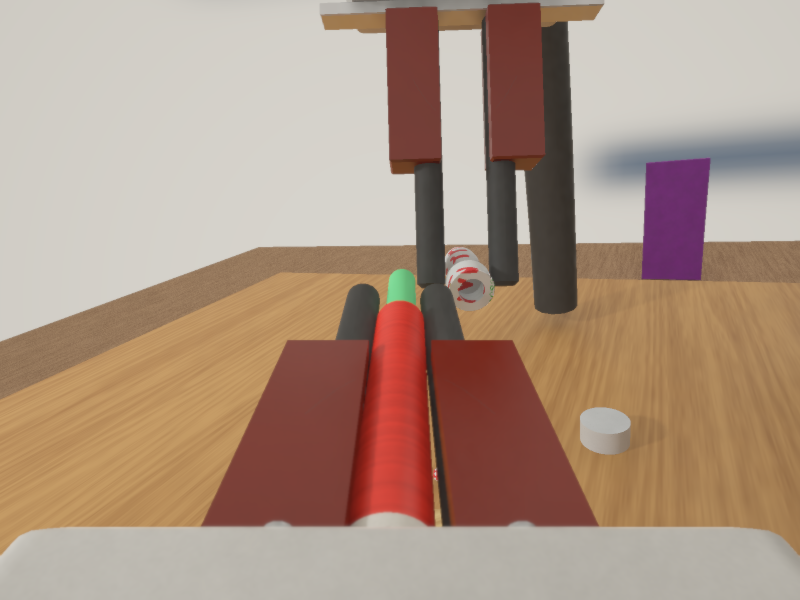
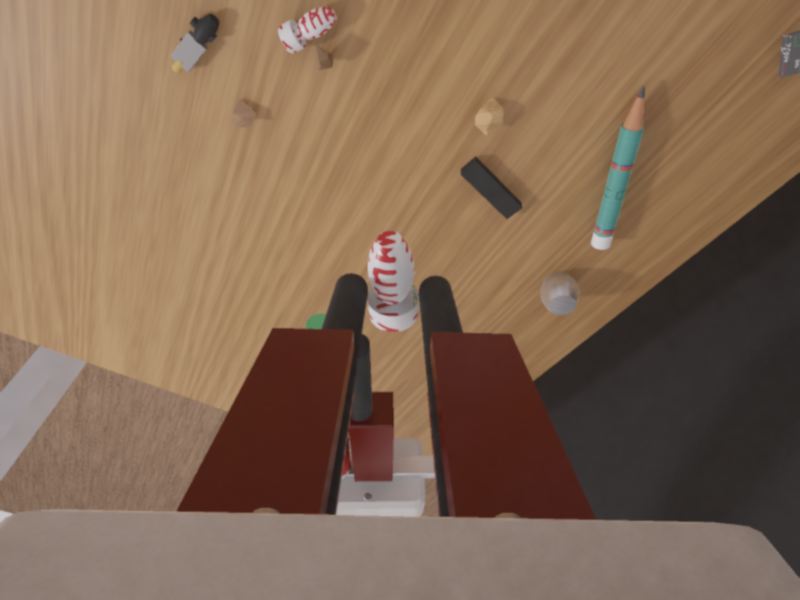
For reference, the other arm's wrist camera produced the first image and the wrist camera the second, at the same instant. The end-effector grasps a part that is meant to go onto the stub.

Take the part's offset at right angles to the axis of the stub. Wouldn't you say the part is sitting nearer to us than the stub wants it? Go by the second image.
No
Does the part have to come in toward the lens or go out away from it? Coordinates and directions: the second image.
in
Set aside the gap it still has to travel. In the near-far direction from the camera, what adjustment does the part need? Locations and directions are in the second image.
Move it nearer the camera.
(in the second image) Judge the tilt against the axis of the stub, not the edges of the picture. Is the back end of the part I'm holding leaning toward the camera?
Yes.
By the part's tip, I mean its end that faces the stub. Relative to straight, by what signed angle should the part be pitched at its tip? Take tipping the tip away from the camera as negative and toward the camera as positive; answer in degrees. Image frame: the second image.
+4°
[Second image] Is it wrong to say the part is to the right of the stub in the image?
No
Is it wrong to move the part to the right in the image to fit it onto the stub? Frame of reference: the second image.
Yes
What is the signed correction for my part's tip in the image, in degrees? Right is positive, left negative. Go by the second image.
-4°
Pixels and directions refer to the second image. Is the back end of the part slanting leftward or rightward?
It slants leftward.
